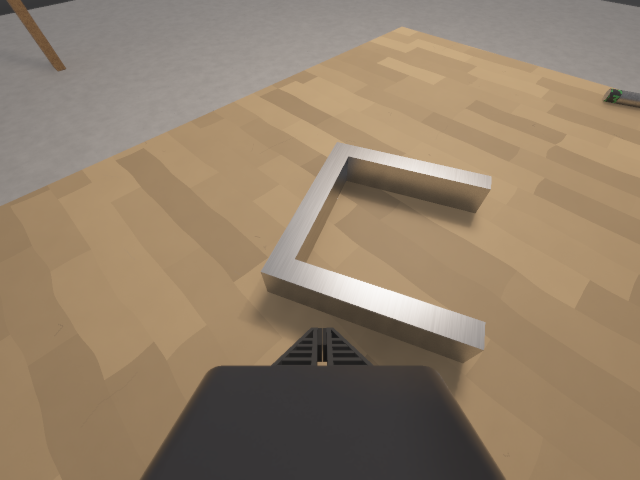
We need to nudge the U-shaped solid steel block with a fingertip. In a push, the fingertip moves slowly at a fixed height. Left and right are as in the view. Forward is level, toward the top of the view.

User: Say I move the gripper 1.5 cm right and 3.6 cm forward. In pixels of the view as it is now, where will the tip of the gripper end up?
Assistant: (344, 280)

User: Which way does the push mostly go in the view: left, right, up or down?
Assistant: up

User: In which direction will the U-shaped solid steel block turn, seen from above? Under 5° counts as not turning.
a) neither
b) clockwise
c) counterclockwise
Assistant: a

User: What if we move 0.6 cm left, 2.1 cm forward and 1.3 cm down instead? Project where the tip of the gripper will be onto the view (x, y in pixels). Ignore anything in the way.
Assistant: (312, 309)

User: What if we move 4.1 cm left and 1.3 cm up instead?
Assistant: (245, 328)
